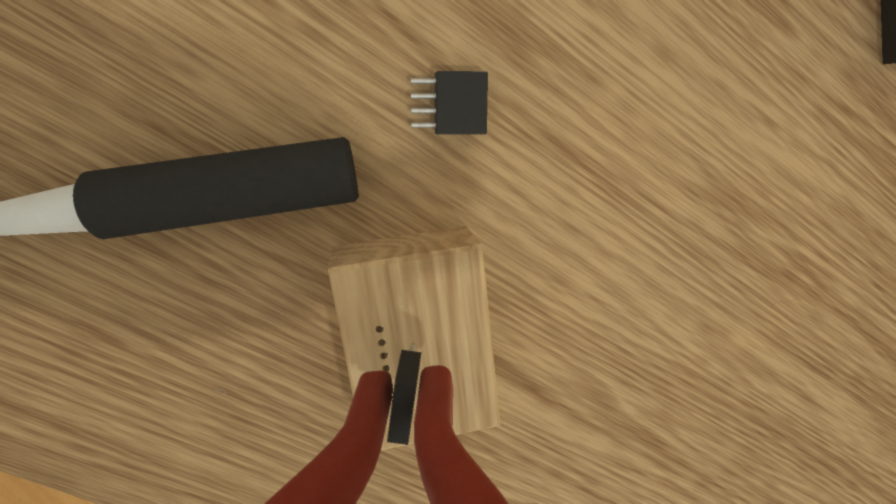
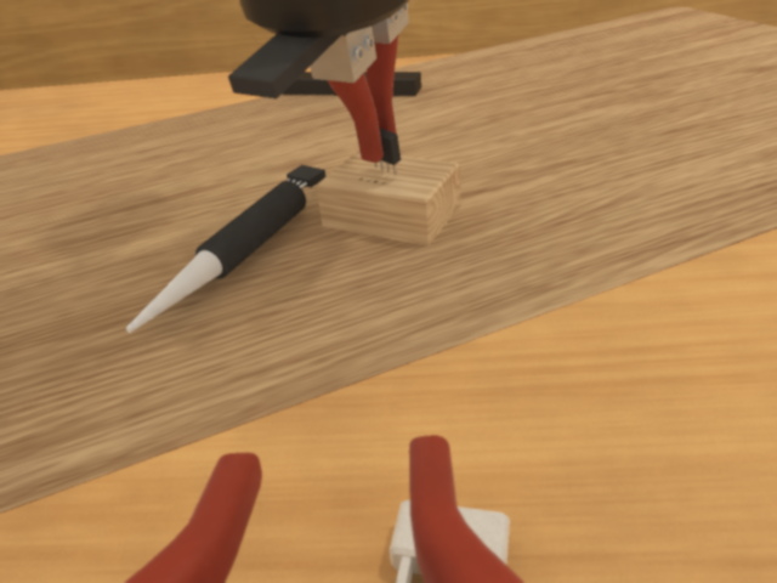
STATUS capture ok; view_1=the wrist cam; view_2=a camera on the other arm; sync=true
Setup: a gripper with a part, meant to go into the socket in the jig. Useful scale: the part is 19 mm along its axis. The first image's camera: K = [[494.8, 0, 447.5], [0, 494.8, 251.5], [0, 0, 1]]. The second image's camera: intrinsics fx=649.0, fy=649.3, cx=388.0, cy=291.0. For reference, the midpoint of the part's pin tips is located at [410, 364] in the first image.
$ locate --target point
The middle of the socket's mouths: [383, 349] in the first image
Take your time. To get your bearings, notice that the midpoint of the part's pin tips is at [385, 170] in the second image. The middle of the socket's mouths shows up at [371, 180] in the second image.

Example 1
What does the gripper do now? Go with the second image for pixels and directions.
Swing the part's tail end 3 degrees to the right and 10 degrees away from the viewer, pivoting on its tip. Turn it 15 degrees anticlockwise, as seen from its tail end. Move the part 6.2 mm to the left and 3.2 mm toward the viewer. Then slide it straight in.

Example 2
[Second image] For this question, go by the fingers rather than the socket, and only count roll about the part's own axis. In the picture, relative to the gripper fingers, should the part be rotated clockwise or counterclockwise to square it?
It should be rotated counterclockwise.
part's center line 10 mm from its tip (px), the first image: [405, 388]
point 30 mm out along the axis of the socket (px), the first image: [388, 424]
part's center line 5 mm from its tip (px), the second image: [384, 160]
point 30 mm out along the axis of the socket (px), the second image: [364, 110]
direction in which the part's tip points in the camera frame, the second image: [0.13, 0.69, 0.71]
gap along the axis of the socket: 2.6 mm
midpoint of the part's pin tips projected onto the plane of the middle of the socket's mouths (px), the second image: [386, 176]
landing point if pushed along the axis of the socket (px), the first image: [409, 359]
